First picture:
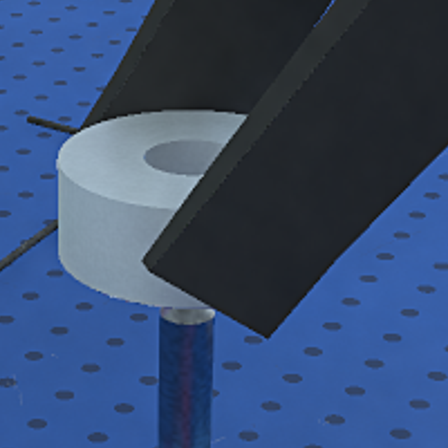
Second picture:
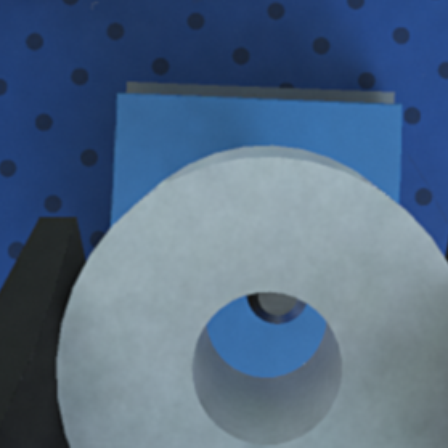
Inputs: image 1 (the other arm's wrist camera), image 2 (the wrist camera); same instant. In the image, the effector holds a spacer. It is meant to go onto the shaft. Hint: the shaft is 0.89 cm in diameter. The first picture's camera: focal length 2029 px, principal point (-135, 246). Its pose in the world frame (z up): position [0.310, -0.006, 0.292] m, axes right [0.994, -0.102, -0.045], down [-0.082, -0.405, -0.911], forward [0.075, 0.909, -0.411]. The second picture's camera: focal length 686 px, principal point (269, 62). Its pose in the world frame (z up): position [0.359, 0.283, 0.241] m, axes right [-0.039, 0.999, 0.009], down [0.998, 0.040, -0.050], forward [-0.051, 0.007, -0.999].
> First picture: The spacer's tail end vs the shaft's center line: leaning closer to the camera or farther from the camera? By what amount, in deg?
0 degrees

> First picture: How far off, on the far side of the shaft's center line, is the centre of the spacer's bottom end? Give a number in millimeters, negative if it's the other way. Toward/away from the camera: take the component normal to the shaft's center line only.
-1.7

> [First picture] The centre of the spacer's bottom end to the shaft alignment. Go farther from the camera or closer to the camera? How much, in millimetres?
1.7 mm farther

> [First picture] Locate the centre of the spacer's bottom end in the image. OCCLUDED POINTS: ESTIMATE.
(189, 252)

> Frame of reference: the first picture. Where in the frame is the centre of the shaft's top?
(187, 302)

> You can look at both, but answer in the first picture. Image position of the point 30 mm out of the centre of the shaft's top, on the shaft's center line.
(191, 130)

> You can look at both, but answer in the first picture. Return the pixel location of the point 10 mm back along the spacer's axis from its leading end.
(191, 195)

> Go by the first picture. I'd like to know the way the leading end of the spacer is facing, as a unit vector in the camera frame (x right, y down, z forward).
[0.04, 0.91, 0.41]

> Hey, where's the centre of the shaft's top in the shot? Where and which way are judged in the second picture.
(277, 295)

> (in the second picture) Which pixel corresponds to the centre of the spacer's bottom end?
(266, 315)

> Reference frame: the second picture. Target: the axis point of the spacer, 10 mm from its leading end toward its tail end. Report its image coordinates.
(266, 344)

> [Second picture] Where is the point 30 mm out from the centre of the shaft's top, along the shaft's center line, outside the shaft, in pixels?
(284, 387)

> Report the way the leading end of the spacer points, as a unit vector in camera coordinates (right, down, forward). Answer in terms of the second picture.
[-0.01, 0.05, 1.00]

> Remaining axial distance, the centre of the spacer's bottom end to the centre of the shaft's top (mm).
9.7 mm

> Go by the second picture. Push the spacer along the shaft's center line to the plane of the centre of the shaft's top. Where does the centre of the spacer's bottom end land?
(266, 293)

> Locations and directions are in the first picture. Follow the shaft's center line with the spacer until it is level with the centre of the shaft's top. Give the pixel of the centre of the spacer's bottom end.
(188, 307)
